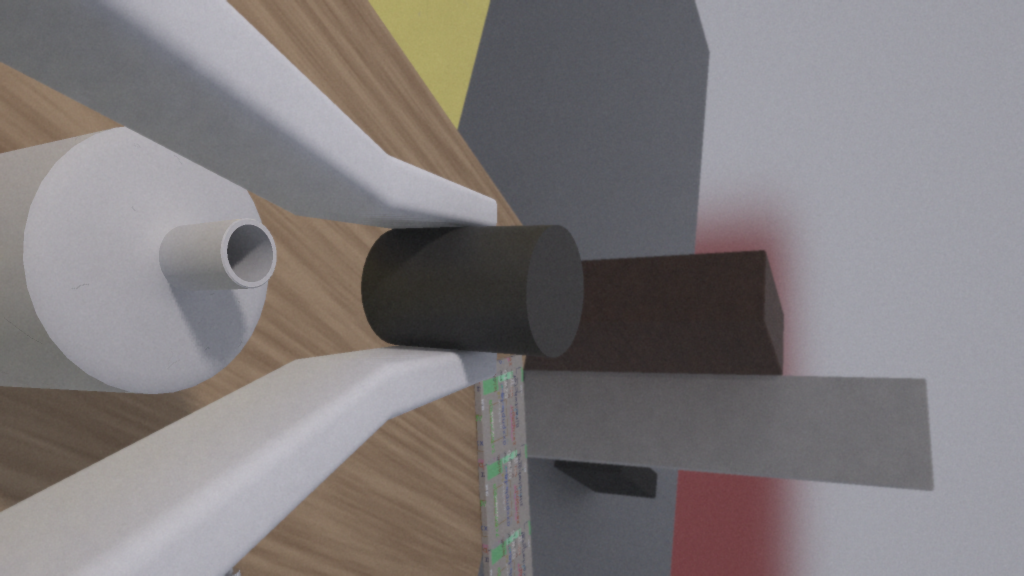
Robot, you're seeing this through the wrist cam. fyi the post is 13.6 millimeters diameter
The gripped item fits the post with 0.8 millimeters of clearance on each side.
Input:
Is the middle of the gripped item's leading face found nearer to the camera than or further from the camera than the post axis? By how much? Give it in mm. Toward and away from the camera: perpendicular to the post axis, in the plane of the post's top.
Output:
8 mm nearer
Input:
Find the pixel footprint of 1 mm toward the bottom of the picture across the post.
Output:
5.2
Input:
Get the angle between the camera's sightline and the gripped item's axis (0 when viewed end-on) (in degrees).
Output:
52
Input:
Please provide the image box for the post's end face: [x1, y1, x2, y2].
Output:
[221, 218, 277, 288]
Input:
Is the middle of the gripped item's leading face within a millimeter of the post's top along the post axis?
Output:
no
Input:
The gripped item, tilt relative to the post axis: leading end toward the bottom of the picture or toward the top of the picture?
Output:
up
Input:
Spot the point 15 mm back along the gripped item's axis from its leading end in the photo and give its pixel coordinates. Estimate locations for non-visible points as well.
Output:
(481, 288)
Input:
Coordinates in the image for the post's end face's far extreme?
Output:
(277, 252)
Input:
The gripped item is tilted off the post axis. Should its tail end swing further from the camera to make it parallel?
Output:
yes
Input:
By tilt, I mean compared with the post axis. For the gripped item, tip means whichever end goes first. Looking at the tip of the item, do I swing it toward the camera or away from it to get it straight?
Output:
Toward
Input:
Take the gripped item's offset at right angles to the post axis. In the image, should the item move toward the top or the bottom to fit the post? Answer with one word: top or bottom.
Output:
top
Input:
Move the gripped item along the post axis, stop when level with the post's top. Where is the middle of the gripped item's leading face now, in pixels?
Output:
(218, 294)
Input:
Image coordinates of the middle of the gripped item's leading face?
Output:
(399, 286)
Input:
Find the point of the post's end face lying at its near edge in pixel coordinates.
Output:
(221, 254)
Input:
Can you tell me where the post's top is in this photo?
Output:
(250, 253)
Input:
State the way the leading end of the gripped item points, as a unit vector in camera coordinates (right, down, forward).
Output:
[-0.87, -0.02, 0.49]
